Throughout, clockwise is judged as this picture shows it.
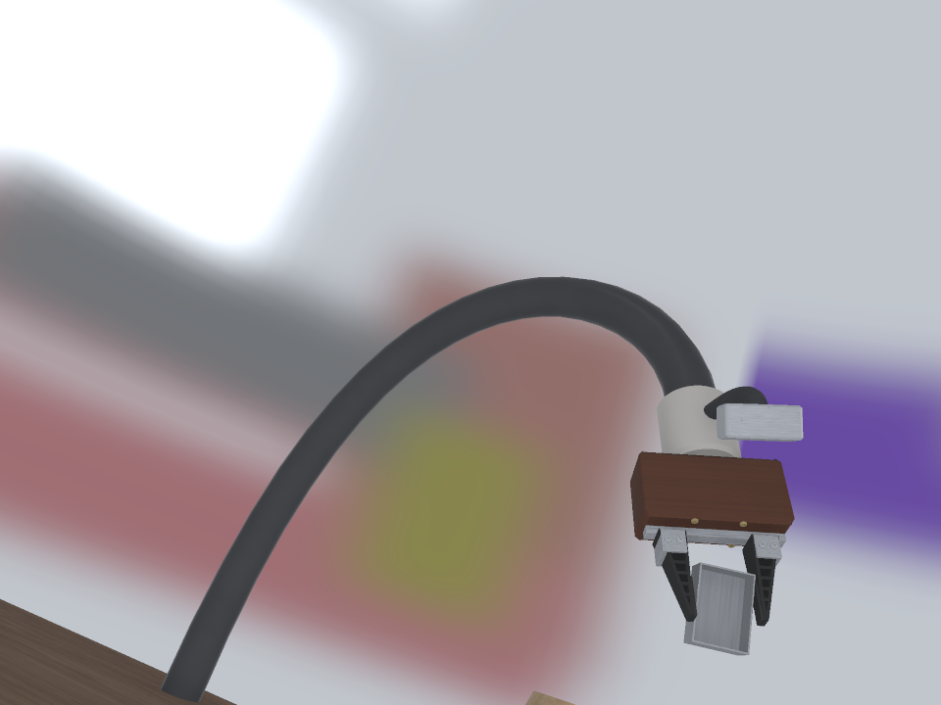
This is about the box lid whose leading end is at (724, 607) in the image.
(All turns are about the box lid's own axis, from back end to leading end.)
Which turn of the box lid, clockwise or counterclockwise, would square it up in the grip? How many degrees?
counterclockwise, 9°

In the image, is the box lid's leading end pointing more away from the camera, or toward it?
toward

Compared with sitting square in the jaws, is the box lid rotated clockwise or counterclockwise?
clockwise
